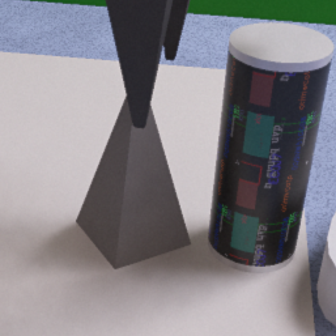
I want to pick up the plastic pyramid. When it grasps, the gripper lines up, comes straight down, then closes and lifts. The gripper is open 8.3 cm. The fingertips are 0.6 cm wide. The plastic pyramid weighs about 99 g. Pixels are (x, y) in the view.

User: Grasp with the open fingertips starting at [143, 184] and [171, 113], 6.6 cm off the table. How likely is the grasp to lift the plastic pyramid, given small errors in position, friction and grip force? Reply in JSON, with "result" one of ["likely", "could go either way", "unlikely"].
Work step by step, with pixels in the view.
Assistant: Way in: clear.
The fingers overlap it by 1.5 cm from their tips.
They meet a corner or a slope.
That's too steep for friction to hold.
Answer: {"result": "unlikely"}
